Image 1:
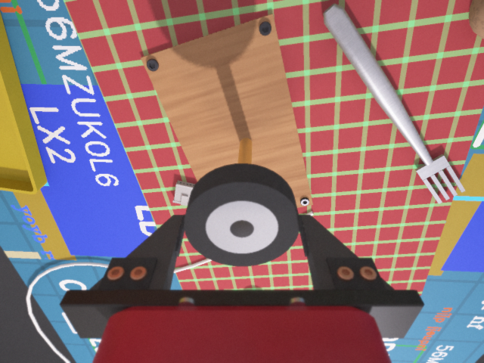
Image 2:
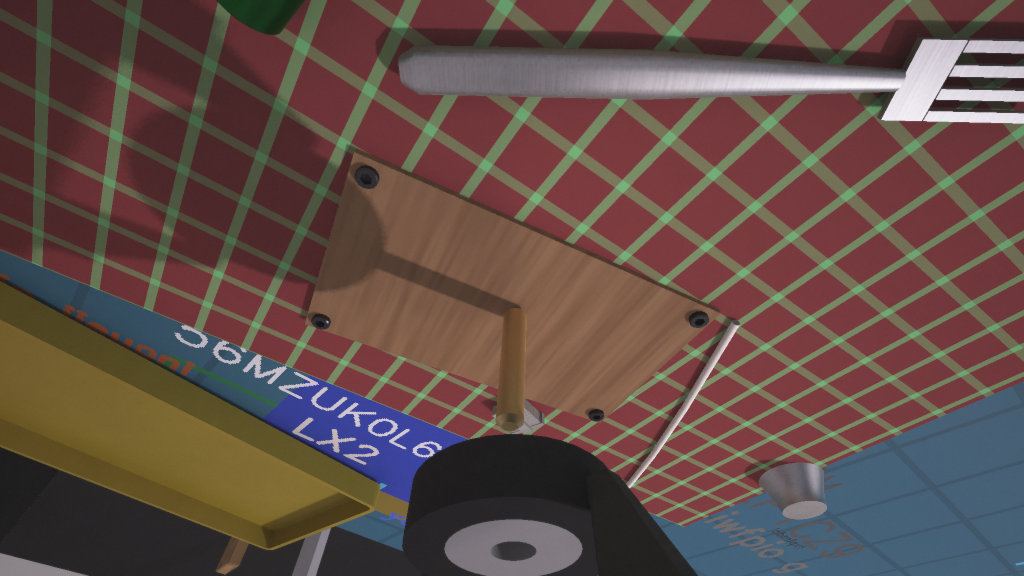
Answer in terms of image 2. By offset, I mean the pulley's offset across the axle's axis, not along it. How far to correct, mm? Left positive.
2 mm

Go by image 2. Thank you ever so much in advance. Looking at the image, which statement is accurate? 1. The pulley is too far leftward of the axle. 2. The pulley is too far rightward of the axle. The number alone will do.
2

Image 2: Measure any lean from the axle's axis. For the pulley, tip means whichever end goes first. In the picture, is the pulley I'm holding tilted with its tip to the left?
Yes

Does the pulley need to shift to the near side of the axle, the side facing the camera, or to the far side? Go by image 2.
near

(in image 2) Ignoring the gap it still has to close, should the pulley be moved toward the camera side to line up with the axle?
Yes
